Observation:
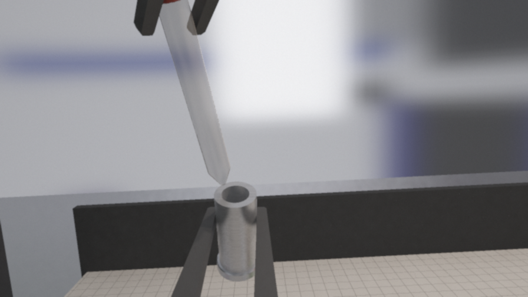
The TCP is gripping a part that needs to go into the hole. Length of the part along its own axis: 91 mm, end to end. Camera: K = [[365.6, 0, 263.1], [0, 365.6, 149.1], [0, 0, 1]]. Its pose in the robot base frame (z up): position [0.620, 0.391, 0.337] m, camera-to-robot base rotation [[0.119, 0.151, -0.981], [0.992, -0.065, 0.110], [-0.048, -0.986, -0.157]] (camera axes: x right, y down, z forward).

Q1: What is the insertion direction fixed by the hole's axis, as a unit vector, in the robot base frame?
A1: [-0.37, 0.00, -0.93]
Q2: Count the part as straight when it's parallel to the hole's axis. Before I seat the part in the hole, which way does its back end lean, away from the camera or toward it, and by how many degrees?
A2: Toward the camera, by 8 degrees.
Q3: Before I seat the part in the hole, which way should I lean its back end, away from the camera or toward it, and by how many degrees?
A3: Away from the camera, by 8 degrees.
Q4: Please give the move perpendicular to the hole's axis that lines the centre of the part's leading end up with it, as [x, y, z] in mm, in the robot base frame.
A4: [3.9, 5.3, -1.6]
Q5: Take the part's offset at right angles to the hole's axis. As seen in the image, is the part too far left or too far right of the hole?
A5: Too far left
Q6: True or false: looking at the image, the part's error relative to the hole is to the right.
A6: False
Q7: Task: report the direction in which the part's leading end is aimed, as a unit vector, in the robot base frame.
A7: [-0.49, 0.15, -0.86]
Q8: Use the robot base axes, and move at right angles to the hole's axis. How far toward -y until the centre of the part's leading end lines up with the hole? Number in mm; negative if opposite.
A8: -5
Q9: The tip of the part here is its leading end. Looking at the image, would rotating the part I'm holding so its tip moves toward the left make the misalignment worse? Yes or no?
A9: No
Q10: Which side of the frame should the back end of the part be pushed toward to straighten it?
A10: Right
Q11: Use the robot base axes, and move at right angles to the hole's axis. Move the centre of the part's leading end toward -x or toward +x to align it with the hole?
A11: +x
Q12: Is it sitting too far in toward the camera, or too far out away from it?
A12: Too far out away from it
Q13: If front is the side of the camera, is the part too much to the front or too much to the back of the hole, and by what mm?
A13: Too much to the back, 4 mm.
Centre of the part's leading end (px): (223,183)
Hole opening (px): (235,194)
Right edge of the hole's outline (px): (249,193)
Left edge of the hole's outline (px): (221,195)
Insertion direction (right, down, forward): [0.00, 0.86, 0.51]
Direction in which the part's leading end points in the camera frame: [0.13, 0.77, 0.63]
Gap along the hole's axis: 3 mm
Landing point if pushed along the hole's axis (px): (223,189)
